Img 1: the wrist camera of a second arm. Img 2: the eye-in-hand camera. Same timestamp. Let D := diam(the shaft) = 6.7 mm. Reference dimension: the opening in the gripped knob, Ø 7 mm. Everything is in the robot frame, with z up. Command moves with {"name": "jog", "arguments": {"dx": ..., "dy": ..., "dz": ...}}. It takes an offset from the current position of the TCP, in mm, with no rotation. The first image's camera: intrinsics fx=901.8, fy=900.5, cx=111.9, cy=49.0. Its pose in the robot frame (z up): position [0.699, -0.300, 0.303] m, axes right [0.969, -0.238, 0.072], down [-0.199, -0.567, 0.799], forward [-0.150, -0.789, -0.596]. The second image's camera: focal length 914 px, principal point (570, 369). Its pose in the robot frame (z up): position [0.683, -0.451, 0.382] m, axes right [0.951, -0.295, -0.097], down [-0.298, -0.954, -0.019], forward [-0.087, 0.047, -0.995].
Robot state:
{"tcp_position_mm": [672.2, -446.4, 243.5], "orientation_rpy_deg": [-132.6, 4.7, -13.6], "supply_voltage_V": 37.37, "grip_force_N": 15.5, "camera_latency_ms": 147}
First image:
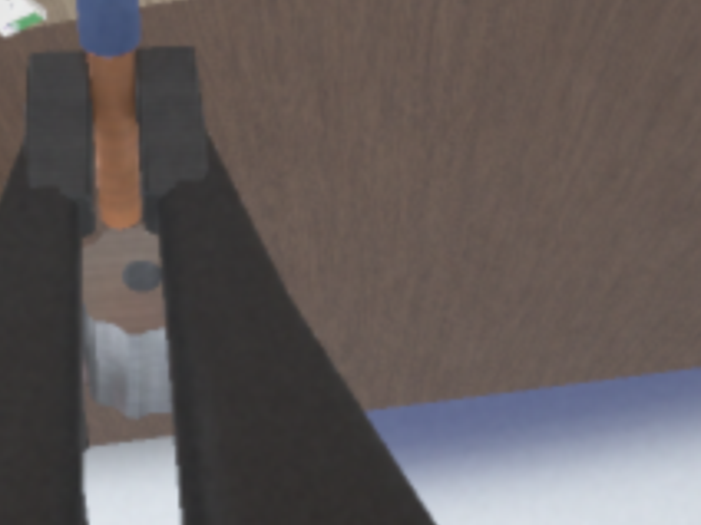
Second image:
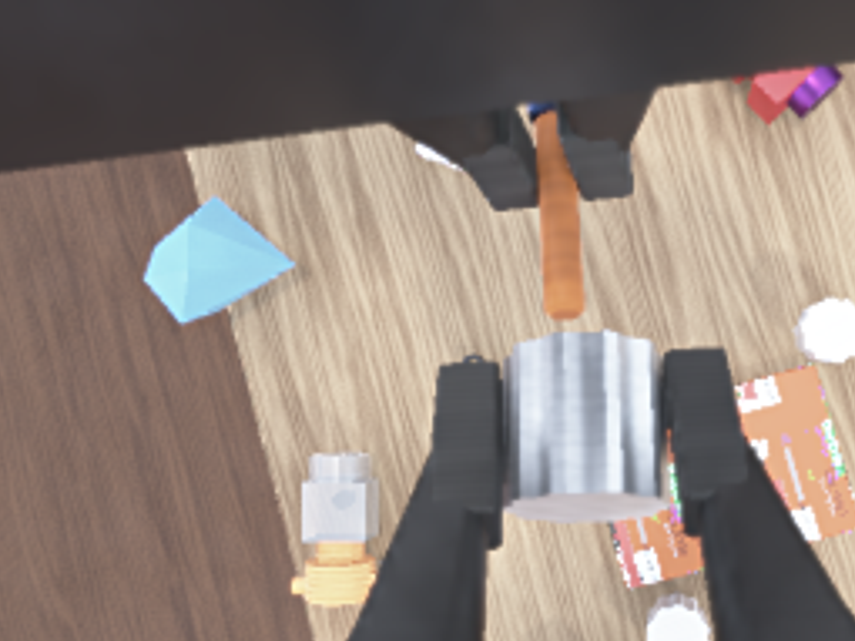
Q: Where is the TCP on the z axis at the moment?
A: 243.5

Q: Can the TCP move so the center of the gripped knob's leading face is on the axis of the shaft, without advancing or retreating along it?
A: {"name": "jog", "arguments": {"dx": -3.2, "dy": -0.8, "dz": -4.7}}
